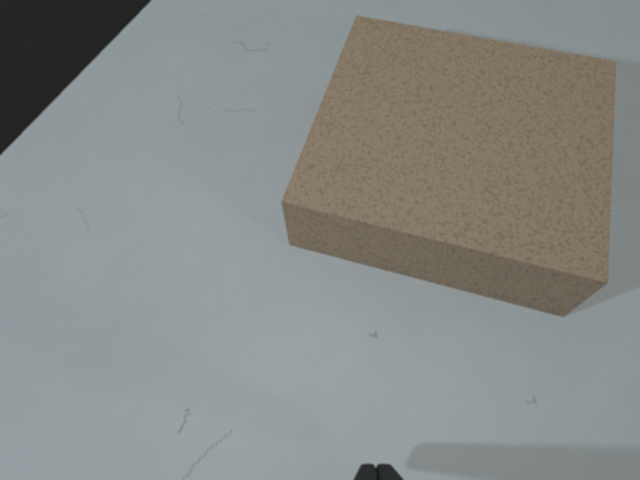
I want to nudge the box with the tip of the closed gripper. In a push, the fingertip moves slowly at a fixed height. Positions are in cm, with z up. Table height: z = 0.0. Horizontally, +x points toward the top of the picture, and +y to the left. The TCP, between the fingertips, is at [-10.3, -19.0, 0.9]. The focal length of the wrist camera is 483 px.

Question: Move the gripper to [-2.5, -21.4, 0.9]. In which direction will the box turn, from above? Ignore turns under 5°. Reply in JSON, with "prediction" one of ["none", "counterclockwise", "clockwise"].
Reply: {"prediction": "none"}

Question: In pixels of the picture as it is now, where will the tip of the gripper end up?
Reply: [434, 204]

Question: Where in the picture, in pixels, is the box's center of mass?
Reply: [451, 154]

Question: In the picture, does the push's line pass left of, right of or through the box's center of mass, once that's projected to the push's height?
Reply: Through it
